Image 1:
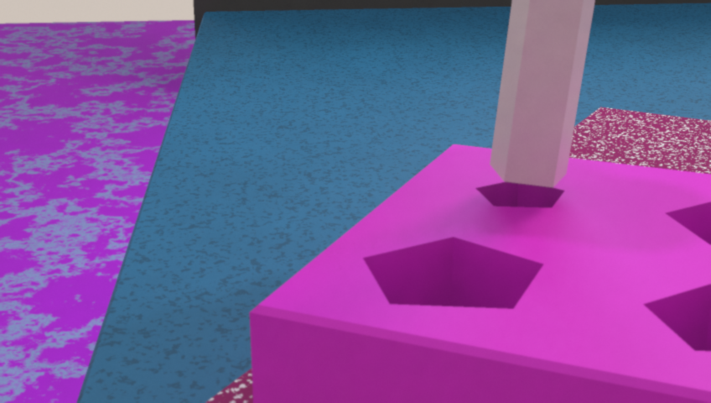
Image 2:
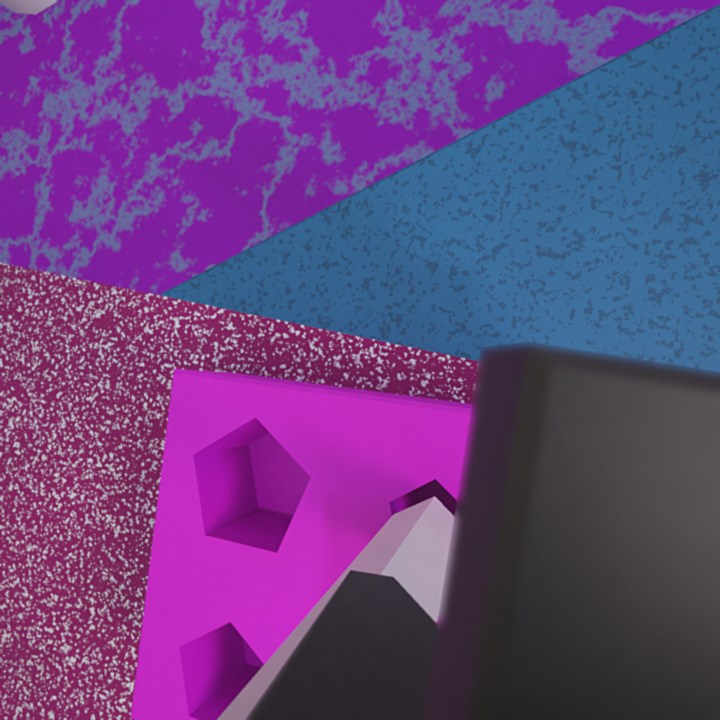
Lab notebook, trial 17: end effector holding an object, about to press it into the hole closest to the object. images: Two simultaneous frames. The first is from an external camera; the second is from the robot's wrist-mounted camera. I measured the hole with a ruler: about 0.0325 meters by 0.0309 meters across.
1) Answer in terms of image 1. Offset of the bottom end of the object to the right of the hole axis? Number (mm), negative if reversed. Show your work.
Tip at [528, 173], hole at [520, 194]
Gap along the axis ≈ 7.7 mm
Pushed straight in, it lands at [527, 193]
Its miss has a component of 6.3 px right
Scale that way ≈ 2.8 px/mm
Offset = 6.3 / 2.8 = 2.2 mm
=> +2.2
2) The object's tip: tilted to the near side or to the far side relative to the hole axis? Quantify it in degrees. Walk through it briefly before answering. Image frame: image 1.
Tip at [528, 173]
50 mm back along its center line: [548, 35]
If it were straight, that would be at [535, 34]
The difference has a component of 0.6 px to the near side
At about 0.55 px/mm, that's 0.6 / 0.55 = 1.1 mm
Its back end leans asin(1.1 / 50) = 1° that way, so its tip points to the far side
=> 1° to the far side
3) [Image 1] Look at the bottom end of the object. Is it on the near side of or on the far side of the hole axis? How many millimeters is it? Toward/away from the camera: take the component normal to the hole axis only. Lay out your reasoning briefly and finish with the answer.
Image 1: tip at [528, 173], hole at [520, 194]
Image 2: tip at [429, 536], hole at [429, 524]
Let g be the gap along the axis, d the offset away from image 1's camera, and s the offset to the right in image 1
s ≈ 2.2 mm
In image 1 it looks 7.6 mm out along the axis: 0.94 g + 0.33 d = 7.6
In image 2 it looks 3.2 mm out along the axis: 0.3 g - 0.68 d + 0.67 s = 3.2
Solving: g = 7.8 mm, d = 0.9 mm
=> 0.9 mm to the far side
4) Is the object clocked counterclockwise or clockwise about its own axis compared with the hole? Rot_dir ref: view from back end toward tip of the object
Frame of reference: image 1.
Clockwise
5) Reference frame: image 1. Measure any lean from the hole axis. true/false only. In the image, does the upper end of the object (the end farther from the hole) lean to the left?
false
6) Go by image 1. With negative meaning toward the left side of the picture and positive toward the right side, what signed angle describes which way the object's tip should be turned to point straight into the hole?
+5°
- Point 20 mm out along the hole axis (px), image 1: [523, 140]
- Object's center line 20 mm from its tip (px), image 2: [416, 557]
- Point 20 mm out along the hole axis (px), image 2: [418, 538]
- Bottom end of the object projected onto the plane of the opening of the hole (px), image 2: [433, 530]
